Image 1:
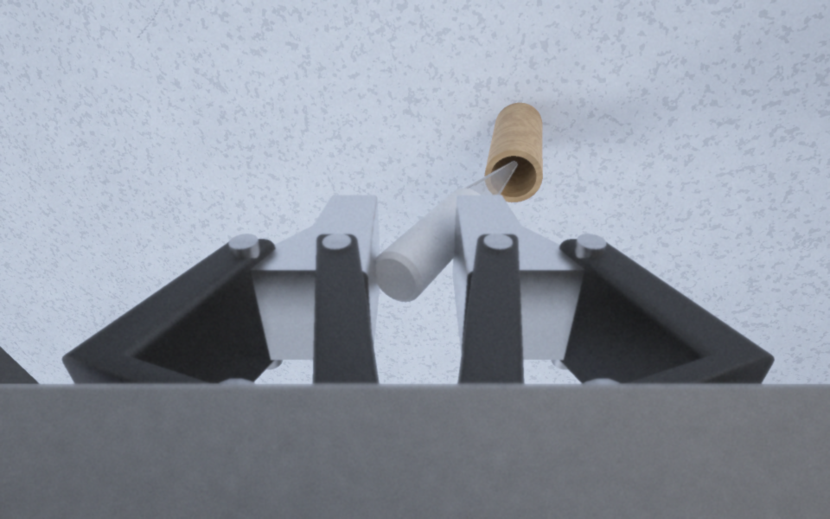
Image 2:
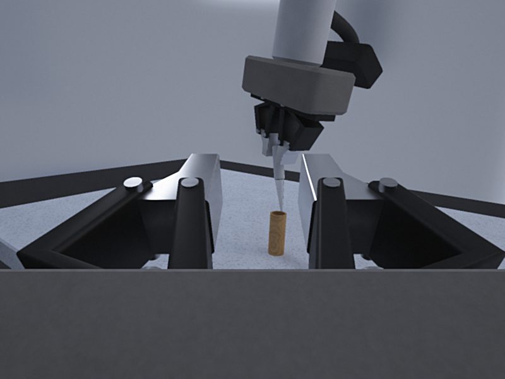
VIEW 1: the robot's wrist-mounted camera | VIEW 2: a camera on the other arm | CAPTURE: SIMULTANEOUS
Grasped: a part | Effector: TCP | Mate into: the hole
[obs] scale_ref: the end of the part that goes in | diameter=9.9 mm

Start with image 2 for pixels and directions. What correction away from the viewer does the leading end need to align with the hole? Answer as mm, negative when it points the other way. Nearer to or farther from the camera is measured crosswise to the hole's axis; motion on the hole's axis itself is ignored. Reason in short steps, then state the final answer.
Image 2: leading end at (281,212), hole at (278,213)
Image 1: leading end at (514,164), hole at (513,177)
Let g be the gap along the axis, d the offset away from image 2's camera, and s the offset to the right in image 2
s ≈ 3.4 mm
In image 2 it looks 1.3 mm out along the axis: 0.95 g + 0.31 d = 1.3
In image 1 it looks -0.1 mm across the axis (right is positive): -0.77 d + 0.63 s = -0.1
Solving: g = 0.4 mm, d = 2.9 mm
Final answer: -2.9
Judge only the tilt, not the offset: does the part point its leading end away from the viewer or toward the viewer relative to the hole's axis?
toward
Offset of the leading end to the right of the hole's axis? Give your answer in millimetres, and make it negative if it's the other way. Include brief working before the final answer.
Leading end at (281,212), hole at (278,213)
Gap along the axis ≈ 0.4 mm
Pushed straight in, it lands at (281,212)
Its miss has a component of 3.2 px to the right
Scale that way ≈ 0.95 px/mm
Offset = 3.2 / 0.95 = 3.4 mm
Final answer: 3.4
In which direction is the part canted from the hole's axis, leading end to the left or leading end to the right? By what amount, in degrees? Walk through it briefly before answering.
Leading end at (281,212)
50 mm back along its center line: (278,165)
If it were straight, that would be at (284,165)
The difference has a component of 6.3 px to the left
At about 0.96 px/mm, that's 6.3 / 0.96 = 6.6 mm
Its rear end leans asin(6.6 / 50) = 8° that way, so its leading end points to the right
Final answer: 8° right
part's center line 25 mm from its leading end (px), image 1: (483,194)
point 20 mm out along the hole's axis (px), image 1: (510,208)
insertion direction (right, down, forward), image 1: [0.20, -0.56, 0.80]
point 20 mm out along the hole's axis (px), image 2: (279,194)
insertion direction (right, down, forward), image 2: [-0.04, 0.97, 0.25]
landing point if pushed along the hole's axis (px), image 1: (514,163)
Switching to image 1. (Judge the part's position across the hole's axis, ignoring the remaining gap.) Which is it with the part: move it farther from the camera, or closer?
Move it farther from the camera, 4.4 mm.
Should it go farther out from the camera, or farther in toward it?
Farther out from the camera, 4.4 mm.
